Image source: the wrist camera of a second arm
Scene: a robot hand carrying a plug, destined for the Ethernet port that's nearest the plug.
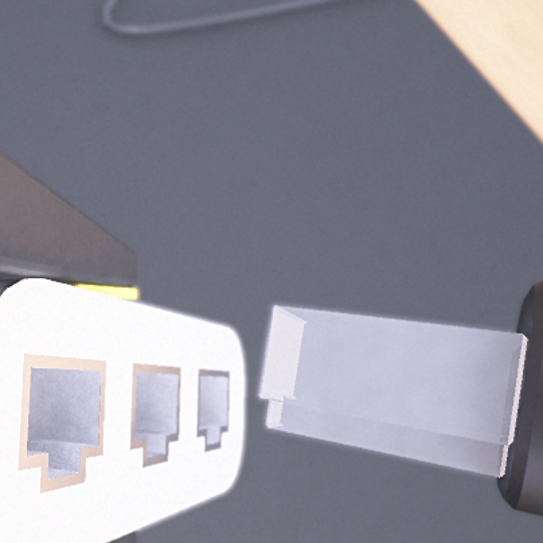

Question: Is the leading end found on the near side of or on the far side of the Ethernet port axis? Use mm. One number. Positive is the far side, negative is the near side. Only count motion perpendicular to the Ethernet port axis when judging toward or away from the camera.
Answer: 2

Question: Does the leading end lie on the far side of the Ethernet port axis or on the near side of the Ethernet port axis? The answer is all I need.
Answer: Far side

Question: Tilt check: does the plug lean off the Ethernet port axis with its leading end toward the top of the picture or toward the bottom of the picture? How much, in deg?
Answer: Up, 8 deg

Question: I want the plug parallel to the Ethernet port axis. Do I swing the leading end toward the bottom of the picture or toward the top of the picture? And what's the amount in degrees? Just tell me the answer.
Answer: Down, 8 deg
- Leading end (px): (283, 355)
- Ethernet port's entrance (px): (67, 409)
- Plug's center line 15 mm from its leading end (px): (513, 391)
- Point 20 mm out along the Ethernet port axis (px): (300, 427)

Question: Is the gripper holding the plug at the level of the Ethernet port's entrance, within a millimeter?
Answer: No
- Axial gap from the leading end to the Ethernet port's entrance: 18 mm
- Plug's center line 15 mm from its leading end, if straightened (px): (515, 361)
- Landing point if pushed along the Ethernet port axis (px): (80, 350)
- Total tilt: 8 deg
